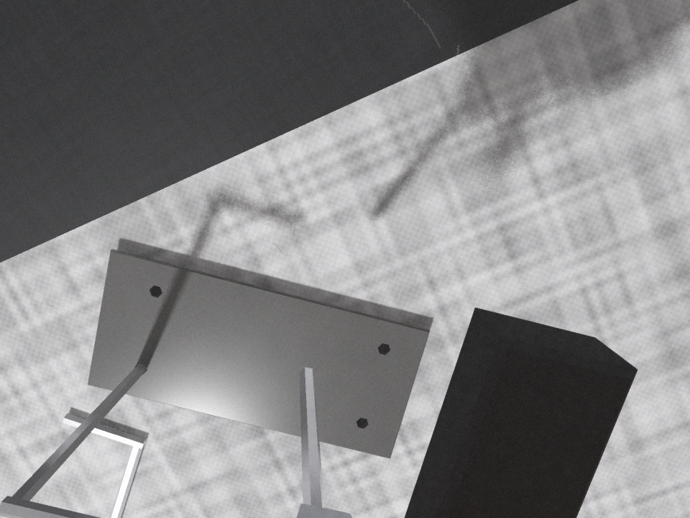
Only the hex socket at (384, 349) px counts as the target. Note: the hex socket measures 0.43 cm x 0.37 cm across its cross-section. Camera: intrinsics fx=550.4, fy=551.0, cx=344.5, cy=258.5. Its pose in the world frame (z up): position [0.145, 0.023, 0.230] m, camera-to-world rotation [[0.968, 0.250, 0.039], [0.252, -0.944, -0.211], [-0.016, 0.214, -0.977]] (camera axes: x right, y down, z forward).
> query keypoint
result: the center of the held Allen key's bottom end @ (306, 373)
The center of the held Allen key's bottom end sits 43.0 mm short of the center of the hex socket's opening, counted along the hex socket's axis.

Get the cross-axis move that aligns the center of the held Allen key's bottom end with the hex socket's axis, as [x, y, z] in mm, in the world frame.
[24.5, -4.2, 0.0]

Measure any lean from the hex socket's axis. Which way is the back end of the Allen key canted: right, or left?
It's canted right.

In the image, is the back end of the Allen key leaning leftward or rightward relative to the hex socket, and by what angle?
Rightward, 6°

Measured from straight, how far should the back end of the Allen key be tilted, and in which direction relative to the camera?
6°, toward the camera

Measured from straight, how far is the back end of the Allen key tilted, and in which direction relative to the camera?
6°, away from the camera

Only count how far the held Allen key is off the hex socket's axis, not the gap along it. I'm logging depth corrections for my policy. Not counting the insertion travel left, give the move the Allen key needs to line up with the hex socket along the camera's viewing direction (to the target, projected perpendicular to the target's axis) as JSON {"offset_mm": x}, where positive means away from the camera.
{"offset_mm": 10.0}

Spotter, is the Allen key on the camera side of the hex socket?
Yes

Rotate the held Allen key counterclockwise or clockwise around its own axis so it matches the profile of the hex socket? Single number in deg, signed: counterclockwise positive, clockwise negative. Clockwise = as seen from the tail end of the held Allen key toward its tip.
1

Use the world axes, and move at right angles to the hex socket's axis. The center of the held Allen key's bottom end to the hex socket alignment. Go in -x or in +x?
+x

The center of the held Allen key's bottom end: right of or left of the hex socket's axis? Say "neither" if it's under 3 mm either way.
left

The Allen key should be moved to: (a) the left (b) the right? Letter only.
b

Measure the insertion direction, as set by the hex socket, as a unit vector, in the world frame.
[0.00, 0.00, -1.00]

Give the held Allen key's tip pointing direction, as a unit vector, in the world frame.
[-0.13, 0.07, -0.99]

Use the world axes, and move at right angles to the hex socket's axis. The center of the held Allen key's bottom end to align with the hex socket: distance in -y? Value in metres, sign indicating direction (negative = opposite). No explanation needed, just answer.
0.0042

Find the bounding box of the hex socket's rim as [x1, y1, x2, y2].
[378, 343, 390, 354]

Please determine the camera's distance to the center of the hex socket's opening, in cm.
19.1 cm

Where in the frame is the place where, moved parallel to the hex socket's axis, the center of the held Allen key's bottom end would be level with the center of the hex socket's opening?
(317, 320)

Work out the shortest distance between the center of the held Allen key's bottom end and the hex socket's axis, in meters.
0.0249
